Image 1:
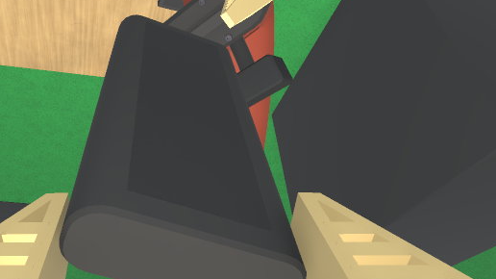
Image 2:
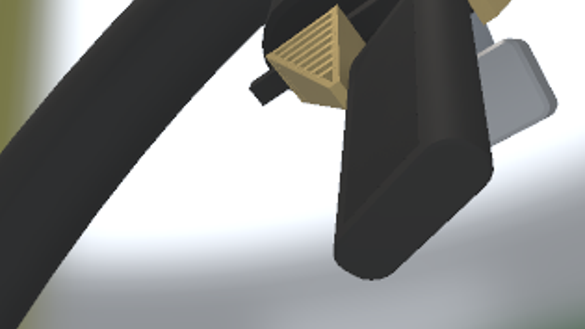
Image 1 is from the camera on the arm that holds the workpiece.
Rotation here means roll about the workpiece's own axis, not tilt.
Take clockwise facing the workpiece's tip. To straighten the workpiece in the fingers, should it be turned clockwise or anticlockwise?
clockwise
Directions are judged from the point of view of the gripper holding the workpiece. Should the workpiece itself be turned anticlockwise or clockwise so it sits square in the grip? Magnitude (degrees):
anticlockwise, 20 deg
